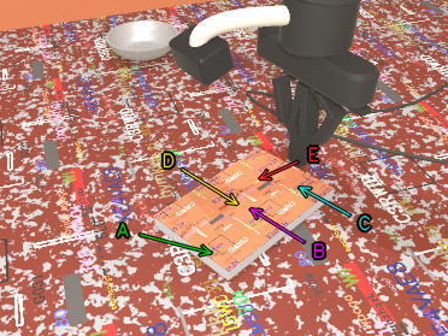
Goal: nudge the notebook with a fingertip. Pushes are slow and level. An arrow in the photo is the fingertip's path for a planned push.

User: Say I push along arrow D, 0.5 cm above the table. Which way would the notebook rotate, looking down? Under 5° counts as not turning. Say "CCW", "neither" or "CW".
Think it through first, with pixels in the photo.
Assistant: The push goes from (182, 169) to (236, 203).
In the photo, it goes mostly right.
The center of mass is at (245, 206).
The push's line passes through the center of mass.
Pushing right, through the center of mass, slides it with almost no turn.
Answer: neither
